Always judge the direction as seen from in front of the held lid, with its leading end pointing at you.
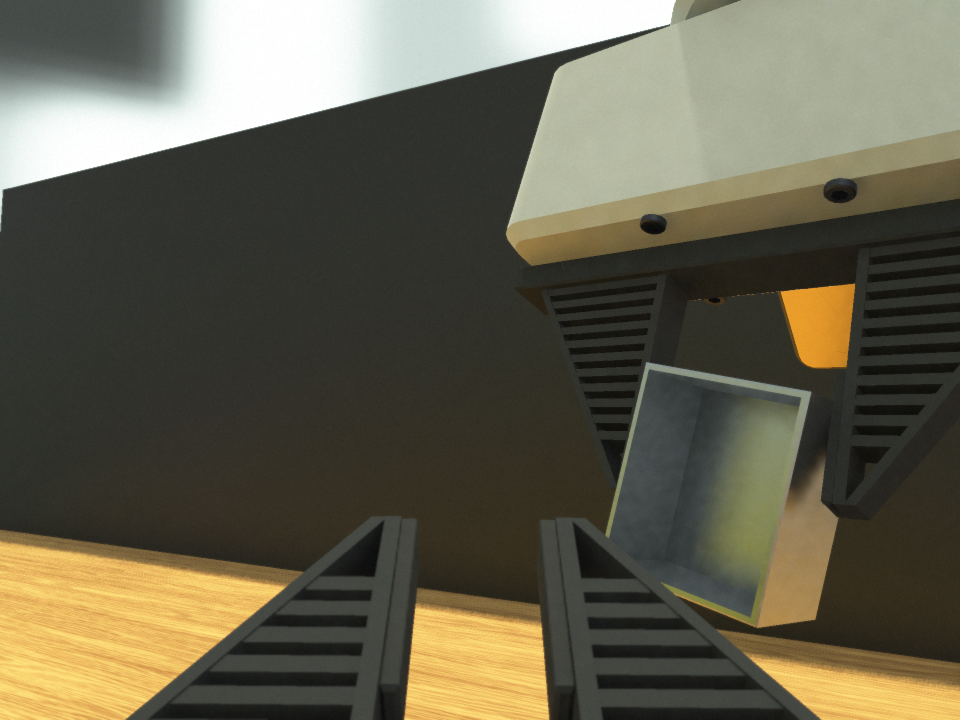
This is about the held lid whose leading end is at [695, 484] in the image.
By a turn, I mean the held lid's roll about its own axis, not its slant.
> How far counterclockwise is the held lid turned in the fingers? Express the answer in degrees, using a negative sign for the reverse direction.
-11
